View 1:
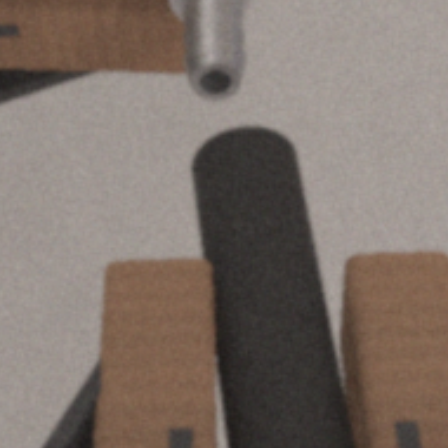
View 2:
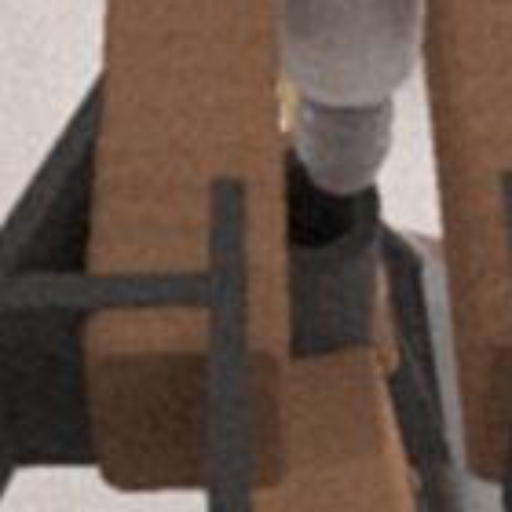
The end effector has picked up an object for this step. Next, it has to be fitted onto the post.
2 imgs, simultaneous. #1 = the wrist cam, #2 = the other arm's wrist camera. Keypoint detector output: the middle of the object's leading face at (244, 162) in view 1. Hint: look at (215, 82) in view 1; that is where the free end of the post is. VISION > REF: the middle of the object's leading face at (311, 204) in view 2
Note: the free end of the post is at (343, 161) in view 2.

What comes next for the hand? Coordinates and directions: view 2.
Tilt the object's rear end 5° toward the camera, pivoting on its leading end. Shift the object 2.2 mm right and 2.3 mm toward the camera. Then slide it straight on.
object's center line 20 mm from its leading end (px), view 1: (271, 326)
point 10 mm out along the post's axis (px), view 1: (218, 154)
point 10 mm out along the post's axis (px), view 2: (341, 237)
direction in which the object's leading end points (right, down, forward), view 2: [-0.01, -0.56, -0.83]
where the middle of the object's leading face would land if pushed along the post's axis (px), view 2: (311, 132)
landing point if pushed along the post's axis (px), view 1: (240, 95)

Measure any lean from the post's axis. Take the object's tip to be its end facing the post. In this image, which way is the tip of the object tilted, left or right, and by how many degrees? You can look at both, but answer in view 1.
Left, 5 degrees

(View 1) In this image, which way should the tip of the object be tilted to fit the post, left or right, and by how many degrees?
Right, 5 degrees

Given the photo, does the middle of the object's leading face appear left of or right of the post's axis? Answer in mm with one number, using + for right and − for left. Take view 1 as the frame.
2.5
